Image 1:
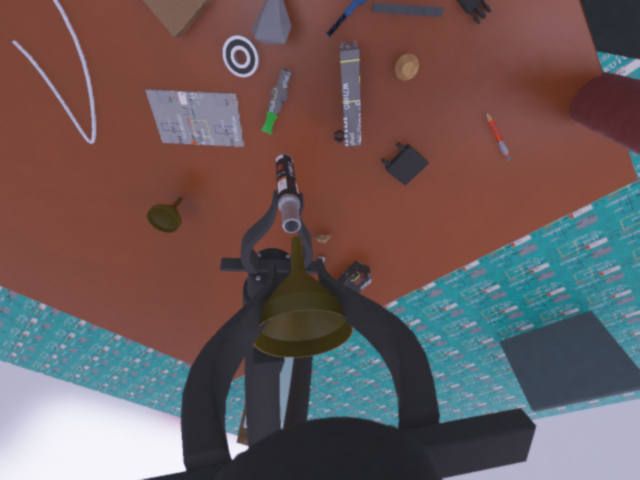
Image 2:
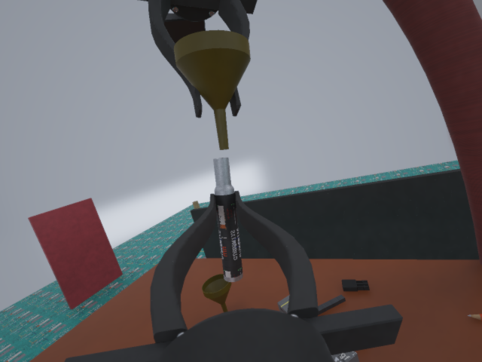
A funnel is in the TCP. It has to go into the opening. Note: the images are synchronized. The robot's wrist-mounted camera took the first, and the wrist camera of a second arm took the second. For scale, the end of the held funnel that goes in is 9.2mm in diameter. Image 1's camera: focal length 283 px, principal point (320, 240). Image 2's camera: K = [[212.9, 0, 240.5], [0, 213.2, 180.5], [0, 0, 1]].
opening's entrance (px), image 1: (291, 226)
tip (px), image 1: (295, 239)
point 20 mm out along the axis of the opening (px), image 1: (294, 245)
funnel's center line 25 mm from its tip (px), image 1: (298, 267)
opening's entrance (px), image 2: (220, 157)
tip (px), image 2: (224, 149)
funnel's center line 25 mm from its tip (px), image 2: (220, 117)
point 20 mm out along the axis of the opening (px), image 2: (218, 133)
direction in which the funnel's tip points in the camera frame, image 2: [0.11, 0.98, 0.19]
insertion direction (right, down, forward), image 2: [0.10, 0.99, 0.11]
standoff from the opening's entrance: 6.2 mm
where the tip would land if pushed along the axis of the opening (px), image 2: (225, 157)
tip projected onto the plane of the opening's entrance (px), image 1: (295, 234)
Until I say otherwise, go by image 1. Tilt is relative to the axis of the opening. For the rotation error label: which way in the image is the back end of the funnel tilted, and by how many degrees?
Left, 2°
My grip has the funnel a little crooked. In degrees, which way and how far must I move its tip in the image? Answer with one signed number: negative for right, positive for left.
2°
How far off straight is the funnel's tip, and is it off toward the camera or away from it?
4°, toward the camera
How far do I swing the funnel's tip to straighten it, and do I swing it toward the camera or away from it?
4°, away from the camera
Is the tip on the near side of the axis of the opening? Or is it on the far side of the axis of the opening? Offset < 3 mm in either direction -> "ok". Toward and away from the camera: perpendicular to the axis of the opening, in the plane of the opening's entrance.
far side
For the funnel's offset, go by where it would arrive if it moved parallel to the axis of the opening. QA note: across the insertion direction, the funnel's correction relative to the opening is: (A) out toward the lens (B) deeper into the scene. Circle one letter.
A
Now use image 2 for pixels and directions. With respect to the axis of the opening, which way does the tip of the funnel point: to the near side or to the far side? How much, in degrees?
5 degrees to the far side
